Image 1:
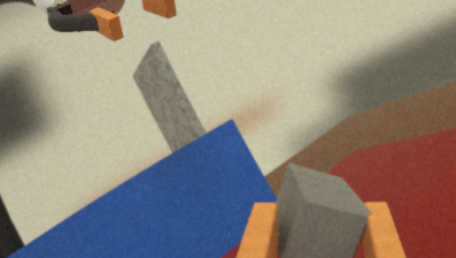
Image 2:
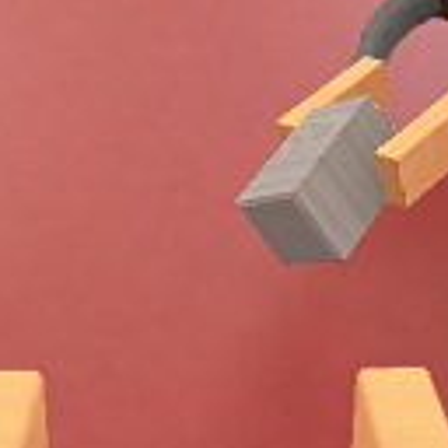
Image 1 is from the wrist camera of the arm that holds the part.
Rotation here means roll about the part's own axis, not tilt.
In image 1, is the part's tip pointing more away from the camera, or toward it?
away
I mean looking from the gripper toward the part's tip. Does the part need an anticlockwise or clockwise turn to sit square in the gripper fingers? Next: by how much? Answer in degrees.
anticlockwise, 19 degrees
